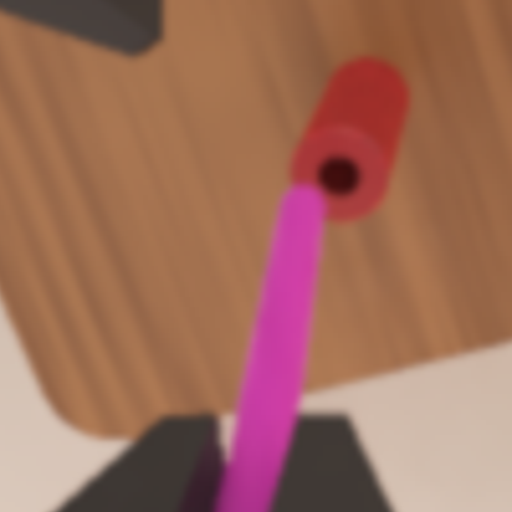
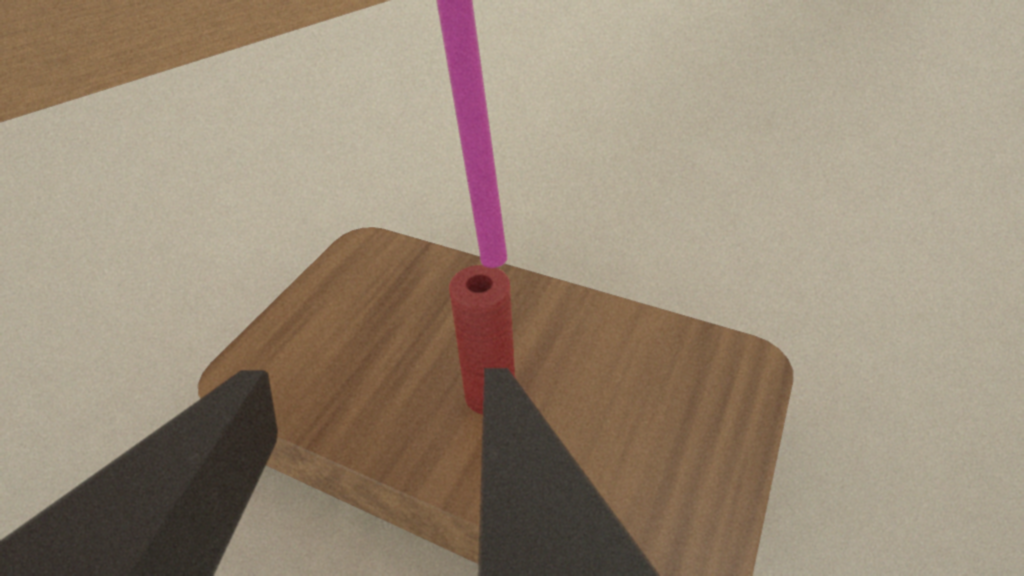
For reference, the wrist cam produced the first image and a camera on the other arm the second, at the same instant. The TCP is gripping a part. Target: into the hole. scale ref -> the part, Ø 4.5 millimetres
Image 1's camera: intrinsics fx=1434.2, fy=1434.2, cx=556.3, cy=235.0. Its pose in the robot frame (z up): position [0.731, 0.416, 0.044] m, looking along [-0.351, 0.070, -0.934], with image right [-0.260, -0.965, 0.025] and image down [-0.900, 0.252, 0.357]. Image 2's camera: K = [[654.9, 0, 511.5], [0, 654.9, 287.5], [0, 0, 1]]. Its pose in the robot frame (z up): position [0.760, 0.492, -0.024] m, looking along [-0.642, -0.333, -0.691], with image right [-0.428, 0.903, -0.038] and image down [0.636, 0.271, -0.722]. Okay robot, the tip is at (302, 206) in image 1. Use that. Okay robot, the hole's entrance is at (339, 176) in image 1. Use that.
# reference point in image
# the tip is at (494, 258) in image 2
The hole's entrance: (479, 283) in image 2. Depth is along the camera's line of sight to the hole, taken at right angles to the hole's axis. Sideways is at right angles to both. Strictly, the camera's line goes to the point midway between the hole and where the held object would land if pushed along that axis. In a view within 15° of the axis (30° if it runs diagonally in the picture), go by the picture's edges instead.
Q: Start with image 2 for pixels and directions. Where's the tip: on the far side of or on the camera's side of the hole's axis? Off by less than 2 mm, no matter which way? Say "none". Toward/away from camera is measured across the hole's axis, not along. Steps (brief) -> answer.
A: Image 2: tip at (494, 258), hole at (479, 283)
Image 1: tip at (302, 206), hole at (339, 176)
Let g be the gap along the axis, d the offset away from image 2's camera, and s the offset to the right in image 2
s ≈ 2.9 mm
In image 2 it looks 3.9 mm out along the axis: 0.73 g + 0.68 d - 0.01 s = 3.9
In image 1 it looks -2.4 mm across the axis (right is positive): 0.92 d - 0.39 s = -2.4
Solving: g = 6.7 mm, d = -1.4 mm
Answer: none
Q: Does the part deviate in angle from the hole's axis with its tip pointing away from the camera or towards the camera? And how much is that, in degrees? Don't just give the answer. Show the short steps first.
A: Tip at (494, 258)
30 mm back along its center line: (467, 86)
If it were straight, that would be at (481, 90)
The difference has a component of 6.1 px away from the camera
At about 3.46 px/mm, that's 6.1 / 3.46 = 1.8 mm
Its back end leans asin(1.8 / 30) = 3° that way, so its tip points towards the camera
Answer: 3° towards
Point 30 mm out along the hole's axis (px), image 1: (299, 285)
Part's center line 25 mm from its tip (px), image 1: (286, 303)
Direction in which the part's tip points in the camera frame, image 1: [-0.11, -0.35, 0.93]
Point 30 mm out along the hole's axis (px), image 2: (464, 131)
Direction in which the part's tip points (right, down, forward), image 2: [0.10, 0.75, 0.65]
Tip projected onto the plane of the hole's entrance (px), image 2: (496, 287)
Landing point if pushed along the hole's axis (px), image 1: (311, 186)
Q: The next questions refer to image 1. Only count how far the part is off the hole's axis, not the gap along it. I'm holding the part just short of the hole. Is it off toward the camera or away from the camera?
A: It's off away from the camera.
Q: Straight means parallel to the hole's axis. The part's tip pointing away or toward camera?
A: away
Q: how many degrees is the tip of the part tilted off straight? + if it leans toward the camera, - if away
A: -2°
